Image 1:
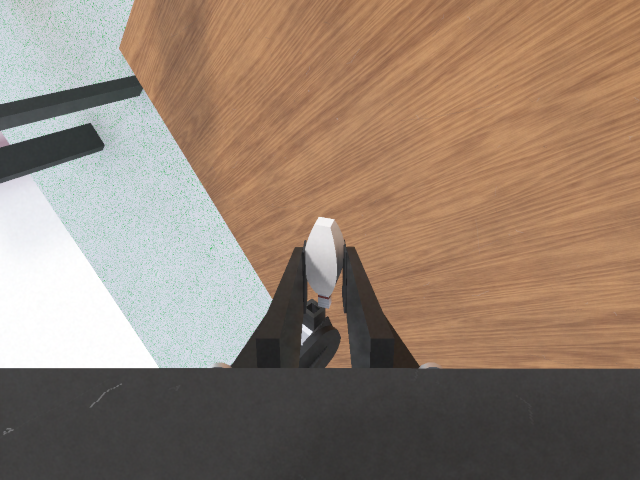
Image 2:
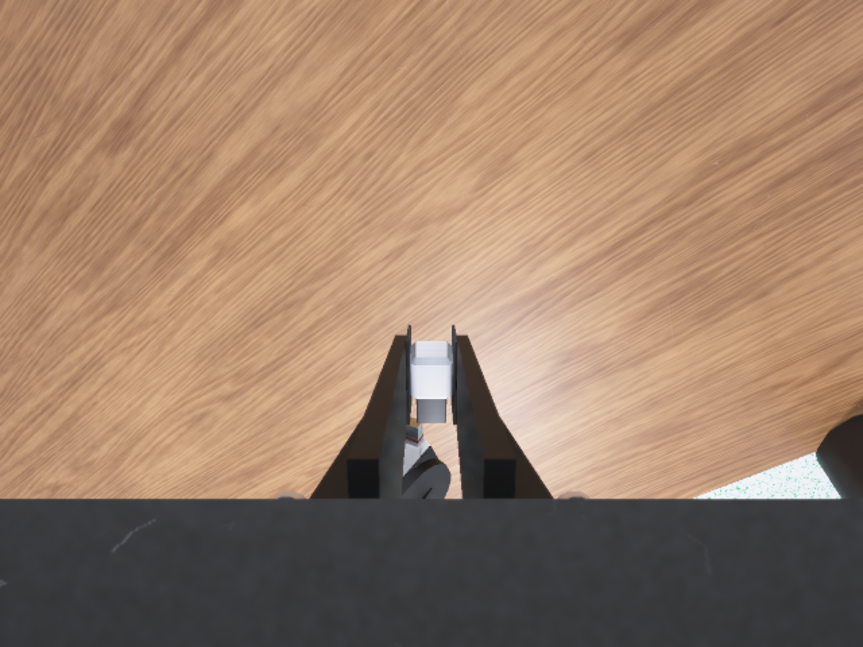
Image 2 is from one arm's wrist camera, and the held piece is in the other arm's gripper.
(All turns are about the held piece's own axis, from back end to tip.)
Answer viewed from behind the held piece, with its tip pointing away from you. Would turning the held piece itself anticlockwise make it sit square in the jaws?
yes
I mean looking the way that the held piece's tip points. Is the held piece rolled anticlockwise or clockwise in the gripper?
clockwise
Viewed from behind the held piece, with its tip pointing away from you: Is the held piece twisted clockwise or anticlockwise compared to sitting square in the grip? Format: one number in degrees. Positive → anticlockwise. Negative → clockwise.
-18
